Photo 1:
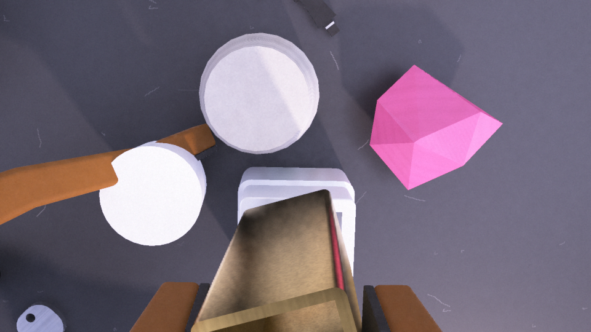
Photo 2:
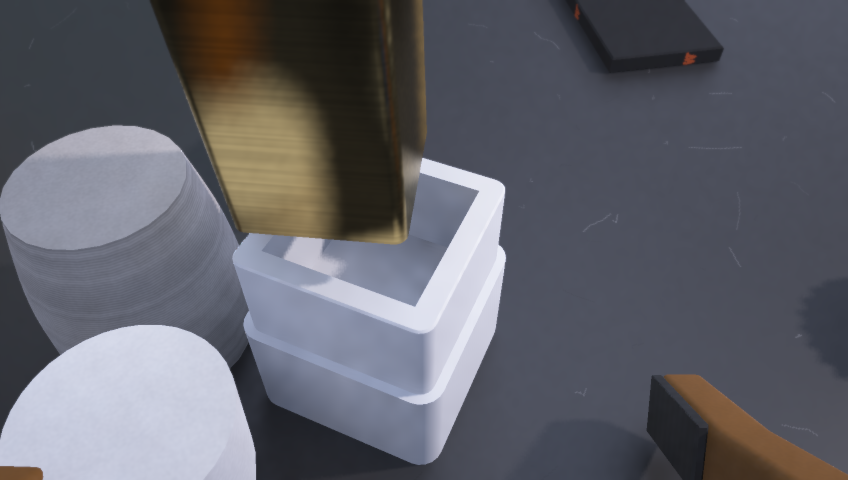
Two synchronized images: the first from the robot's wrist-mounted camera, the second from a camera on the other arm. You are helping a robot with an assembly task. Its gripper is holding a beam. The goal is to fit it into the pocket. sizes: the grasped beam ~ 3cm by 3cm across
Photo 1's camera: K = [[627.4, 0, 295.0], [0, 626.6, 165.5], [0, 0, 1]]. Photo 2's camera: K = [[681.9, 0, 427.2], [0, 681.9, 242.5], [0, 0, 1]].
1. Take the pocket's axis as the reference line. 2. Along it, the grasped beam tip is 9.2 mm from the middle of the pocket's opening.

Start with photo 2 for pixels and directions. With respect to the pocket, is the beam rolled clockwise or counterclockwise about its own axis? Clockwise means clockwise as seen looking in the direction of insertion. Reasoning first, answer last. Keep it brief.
Across its tip, its midline runs from (255, 168) to (418, 180)
Matched to the pocket, that would run from (265, 152) to (411, 197)
So it's rolled about 17° counterclockwise
Final answer: Counterclockwise
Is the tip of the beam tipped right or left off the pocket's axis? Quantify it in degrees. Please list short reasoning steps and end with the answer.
Tip at (336, 174)
30 mm back along its center line: (309, 30)
If it were straight, that would be at (317, 26)
The difference has a component of 7.4 px left
At about 6.85 px/mm, that's 7.4 / 6.85 = 1.1 mm
Its tail end leans asin(1.1 / 30) = 2° that way, so its tip points right
Final answer: Right, 2°
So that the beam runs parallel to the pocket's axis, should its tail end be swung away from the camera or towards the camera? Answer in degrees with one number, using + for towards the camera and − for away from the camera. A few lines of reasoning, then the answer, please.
If it were straight, the beam would be seen about 47° from end-on
It's seen about 45° from end-on
Its tail end leans 47 - 45 = 2° towards the camera, so its tip points away from the camera
Final answer: -2
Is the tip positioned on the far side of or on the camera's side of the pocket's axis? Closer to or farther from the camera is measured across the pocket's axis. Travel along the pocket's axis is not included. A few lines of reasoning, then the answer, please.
Photo 2: tip at (336, 174), pocket at (374, 219)
Photo 1: tip at (297, 242), pocket at (296, 254)
Let g be the gap along the axis, d the offset away from photo 2's camera, and s the offset to the right in photo 2
s ≈ -6.2 mm
In photo 2 it looks 8.7 mm out along the axis: 0.68 g + 0.73 d + 0.03 s = 8.7
In photo 1 it looks 0.4 mm across the axis (right is positive): 0.9 d + 0.43 s = 0.4
Solving: g = 9.4 mm, d = 3.4 mm
Final answer: Far side
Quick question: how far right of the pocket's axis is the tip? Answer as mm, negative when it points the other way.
-6.2
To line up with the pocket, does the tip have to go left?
No
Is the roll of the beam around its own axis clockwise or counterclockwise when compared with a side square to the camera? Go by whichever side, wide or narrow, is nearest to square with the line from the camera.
Clockwise
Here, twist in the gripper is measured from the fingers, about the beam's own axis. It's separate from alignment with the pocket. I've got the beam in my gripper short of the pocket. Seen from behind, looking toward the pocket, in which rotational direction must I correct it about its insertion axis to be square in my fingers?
Clockwise
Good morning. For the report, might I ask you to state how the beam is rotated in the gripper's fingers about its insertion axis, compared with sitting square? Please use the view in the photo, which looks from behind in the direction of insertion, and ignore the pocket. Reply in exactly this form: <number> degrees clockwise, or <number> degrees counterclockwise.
17 degrees counterclockwise
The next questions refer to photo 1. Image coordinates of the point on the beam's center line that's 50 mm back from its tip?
(293, 297)
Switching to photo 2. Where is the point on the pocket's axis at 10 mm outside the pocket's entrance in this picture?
(371, 181)
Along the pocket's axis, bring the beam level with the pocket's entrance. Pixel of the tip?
(340, 209)
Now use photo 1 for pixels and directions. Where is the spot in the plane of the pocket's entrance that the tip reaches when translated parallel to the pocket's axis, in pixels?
(296, 234)
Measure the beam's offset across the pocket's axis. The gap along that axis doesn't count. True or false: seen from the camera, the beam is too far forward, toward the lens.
True
